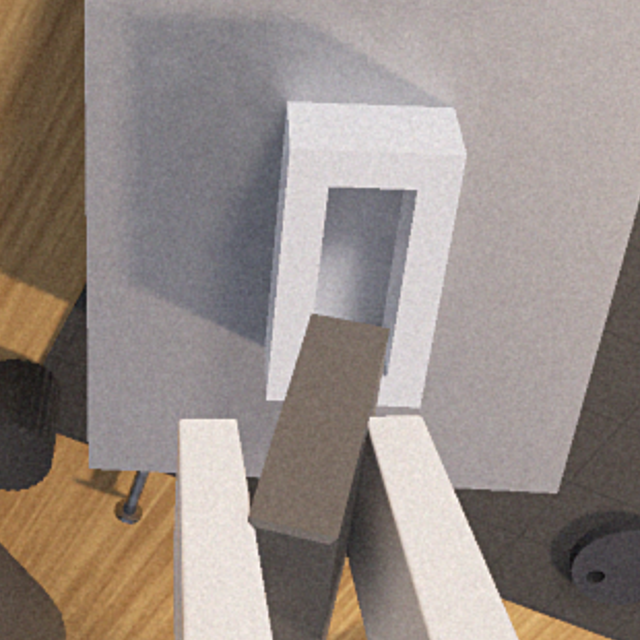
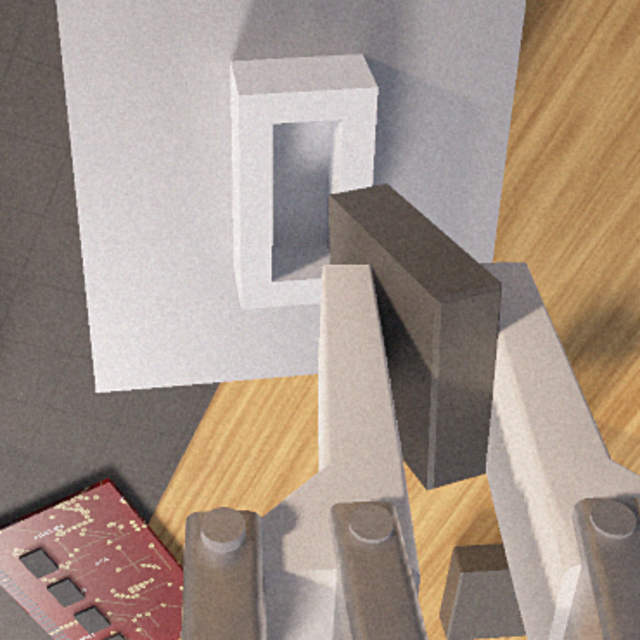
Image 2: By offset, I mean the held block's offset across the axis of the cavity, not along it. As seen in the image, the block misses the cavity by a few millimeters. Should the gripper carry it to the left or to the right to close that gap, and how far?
To the left, 4 mm
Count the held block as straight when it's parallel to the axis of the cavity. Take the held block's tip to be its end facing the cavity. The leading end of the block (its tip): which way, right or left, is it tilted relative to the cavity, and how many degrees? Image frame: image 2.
Left, 15°
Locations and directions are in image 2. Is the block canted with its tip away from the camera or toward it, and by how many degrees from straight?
Tip away from the camera, 3°
